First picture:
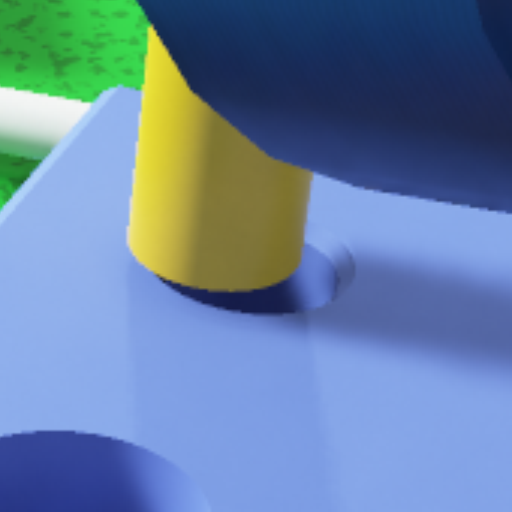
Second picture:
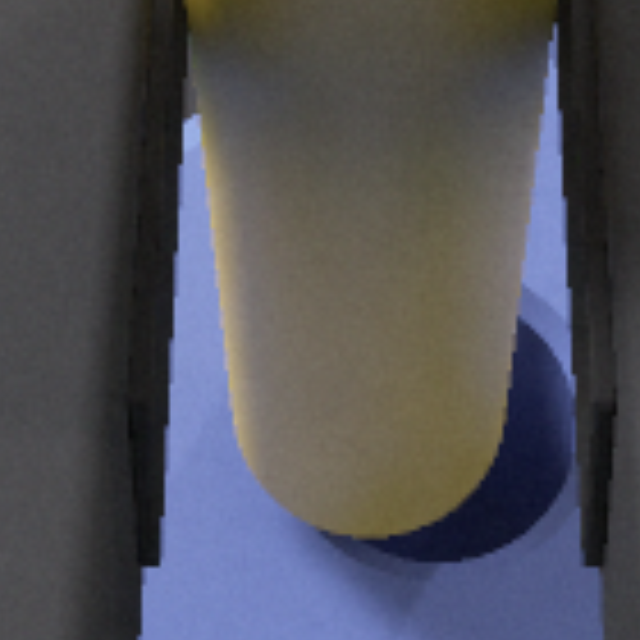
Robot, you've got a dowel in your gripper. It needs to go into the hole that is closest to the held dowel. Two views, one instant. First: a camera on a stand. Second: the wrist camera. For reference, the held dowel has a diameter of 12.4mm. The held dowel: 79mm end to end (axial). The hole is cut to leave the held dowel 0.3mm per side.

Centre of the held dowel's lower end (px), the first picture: (215, 245)
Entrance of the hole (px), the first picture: (250, 258)
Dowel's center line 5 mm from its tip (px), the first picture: (222, 183)
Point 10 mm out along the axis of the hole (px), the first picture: (265, 135)
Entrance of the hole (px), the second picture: (437, 417)
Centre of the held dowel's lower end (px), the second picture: (369, 402)
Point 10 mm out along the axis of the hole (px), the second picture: (440, 351)
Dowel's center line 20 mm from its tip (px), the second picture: (369, 260)
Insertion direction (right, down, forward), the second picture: [0.00, 0.43, 0.90]
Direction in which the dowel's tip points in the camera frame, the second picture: [0.00, 0.43, 0.90]
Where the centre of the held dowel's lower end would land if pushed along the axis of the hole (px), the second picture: (369, 413)
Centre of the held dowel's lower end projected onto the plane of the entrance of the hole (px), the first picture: (212, 266)

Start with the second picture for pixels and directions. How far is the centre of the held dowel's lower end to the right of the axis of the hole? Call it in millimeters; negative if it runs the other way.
-3.1

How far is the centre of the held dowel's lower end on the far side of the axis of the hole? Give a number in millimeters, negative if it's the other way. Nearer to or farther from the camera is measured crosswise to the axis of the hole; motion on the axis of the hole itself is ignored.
0.1
